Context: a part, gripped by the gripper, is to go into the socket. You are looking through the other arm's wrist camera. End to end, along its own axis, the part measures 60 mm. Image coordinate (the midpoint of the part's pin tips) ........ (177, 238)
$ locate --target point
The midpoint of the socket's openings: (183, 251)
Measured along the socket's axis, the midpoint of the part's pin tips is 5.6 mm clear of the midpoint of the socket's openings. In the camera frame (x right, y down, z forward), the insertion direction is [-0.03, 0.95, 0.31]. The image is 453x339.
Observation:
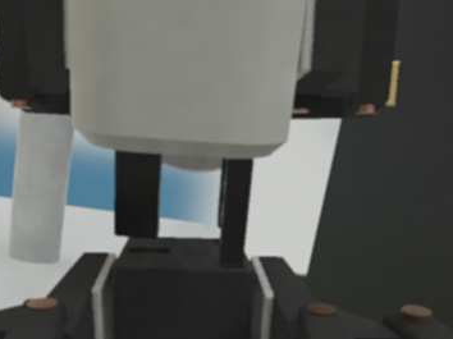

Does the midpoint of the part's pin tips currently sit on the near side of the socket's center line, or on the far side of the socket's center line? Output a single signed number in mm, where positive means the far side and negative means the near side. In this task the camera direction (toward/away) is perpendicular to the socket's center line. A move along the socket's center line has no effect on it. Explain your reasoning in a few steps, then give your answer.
Tip at (177, 238), socket at (183, 251)
Gap along the axis ≈ 5.6 mm
Pushed straight in, it lands at (176, 267)
Its miss has a component of 16.5 px to the near side
Scale that way ≈ 1.12 px/mm
Offset = 16.5 / 1.12 = 14.7 mm
Answer: -14.7
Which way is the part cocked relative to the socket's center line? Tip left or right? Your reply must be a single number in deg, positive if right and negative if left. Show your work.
Tip at (177, 238)
30 mm back along its center line: (186, 62)
If it were straight, that would be at (180, 63)
The difference has a component of 6.4 px right
At about 5.98 px/mm, that's 6.4 / 5.98 = 1.1 mm
Its back end leans asin(1.1 / 30) = 2° that way, so its tip points left
Answer: -2
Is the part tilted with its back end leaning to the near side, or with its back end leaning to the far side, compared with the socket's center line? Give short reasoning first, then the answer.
If it were straight, the part would be seen about 79° from end-on
It's seen about 73° from end-on
Its back end leans 79 - 73 = 6° to the near side, so its tip points to the far side
Answer: Near side
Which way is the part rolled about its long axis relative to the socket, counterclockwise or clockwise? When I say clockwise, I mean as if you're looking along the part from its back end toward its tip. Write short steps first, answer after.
Across its tip, its midline runs from (115, 233) to (238, 242)
Matched to the socket, that would run from (115, 234) to (238, 241)
So it's rolled about 2° clockwise
Answer: Clockwise
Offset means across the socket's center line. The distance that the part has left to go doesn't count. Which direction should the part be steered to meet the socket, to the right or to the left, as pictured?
It should be steered to the right.
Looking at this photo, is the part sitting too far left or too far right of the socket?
It's sitting too far left.
